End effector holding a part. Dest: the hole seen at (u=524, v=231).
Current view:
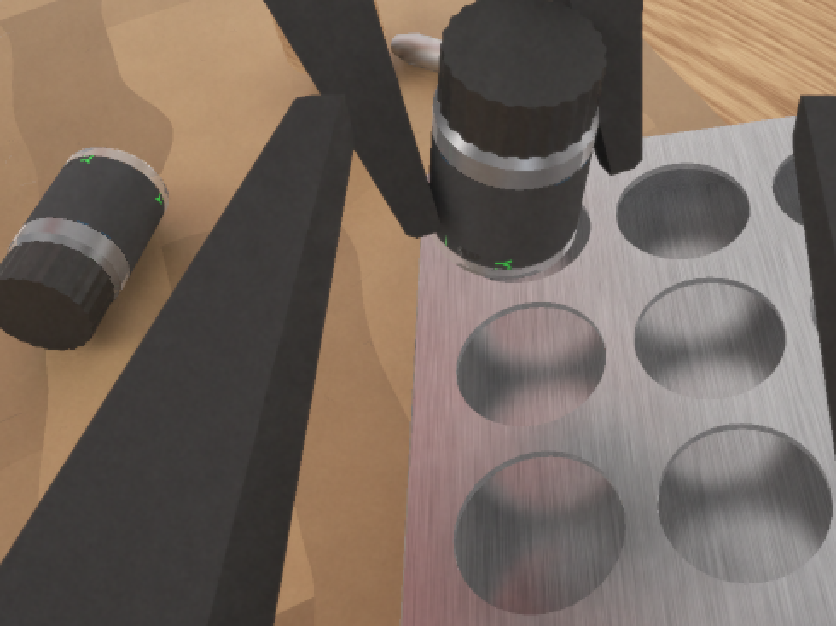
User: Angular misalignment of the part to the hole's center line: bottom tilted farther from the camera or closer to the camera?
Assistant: Farther

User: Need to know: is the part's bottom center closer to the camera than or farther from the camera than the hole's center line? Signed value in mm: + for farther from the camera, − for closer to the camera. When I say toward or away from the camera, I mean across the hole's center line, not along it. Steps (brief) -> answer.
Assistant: Bottom at [501, 223], hole at [524, 231]
Gap along the axis ≈ 39.3 mm
Pushed straight in, it lands at [532, 351]
Its miss has a component of 117.8 px closer to the camera
Scale that way ≈ 3.31 px/mm
Offset = 117.8 / 3.31 = 35.6 mm
So: -35.6

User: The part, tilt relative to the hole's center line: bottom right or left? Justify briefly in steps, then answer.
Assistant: Bottom at [501, 223]
30 mm back along its center line: [515, 117]
If it were straight, that would be at [473, 103]
The difference has a component of 38.0 px right
At about 5.78 px/mm, that's 38.0 / 5.78 = 6.6 mm
Its tail end leans asin(6.6 / 30) = 13° that way, so its bottom points left
So: Left
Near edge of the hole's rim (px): [535, 280]
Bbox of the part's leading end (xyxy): [438, 174, 564, 275]
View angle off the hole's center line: 45 deg
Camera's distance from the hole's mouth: 26.6 cm
